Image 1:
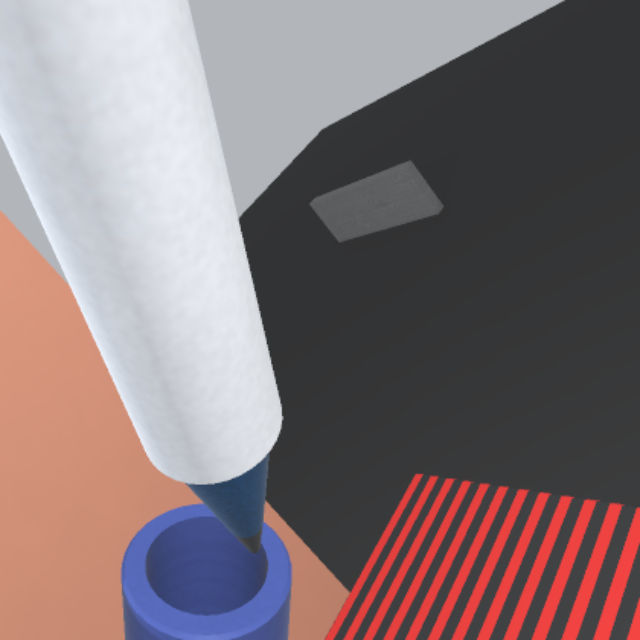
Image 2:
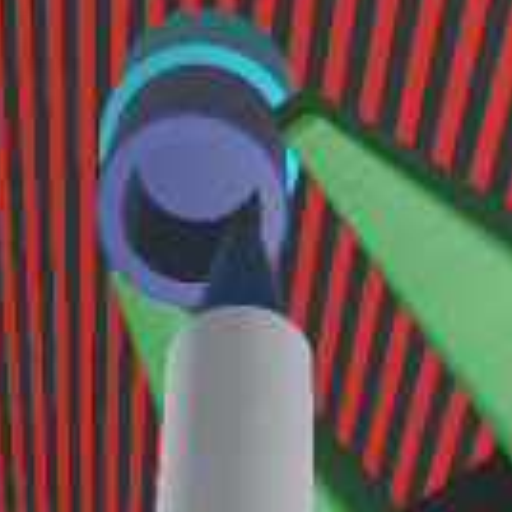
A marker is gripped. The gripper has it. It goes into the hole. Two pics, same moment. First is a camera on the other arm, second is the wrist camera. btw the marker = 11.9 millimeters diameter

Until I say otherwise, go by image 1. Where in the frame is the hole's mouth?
[206, 561]
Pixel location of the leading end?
[254, 547]
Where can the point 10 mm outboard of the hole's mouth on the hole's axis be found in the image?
[206, 485]
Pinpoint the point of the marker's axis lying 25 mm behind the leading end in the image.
[200, 387]
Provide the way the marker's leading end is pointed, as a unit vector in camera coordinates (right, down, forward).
[0.22, 0.78, 0.59]
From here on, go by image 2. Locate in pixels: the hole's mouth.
[191, 213]
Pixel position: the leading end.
[244, 207]
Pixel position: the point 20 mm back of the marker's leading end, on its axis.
[240, 355]
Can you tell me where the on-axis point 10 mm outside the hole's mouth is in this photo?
[187, 245]
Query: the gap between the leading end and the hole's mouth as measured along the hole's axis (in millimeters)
4
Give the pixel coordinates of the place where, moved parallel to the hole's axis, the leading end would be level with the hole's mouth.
[244, 197]
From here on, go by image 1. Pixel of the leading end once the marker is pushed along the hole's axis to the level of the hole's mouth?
[253, 574]
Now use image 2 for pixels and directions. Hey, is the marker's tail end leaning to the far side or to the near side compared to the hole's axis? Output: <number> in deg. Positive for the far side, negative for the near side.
21
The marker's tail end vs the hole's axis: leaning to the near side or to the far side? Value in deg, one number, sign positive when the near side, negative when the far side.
-21
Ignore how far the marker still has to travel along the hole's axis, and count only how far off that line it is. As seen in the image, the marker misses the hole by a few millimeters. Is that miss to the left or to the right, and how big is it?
To the right, 5 mm
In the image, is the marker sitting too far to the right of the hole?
Yes
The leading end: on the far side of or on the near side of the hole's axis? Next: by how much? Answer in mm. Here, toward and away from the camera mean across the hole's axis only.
2 mm to the near side
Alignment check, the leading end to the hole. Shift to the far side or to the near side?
Far side
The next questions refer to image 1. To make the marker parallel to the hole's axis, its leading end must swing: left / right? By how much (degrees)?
12° left
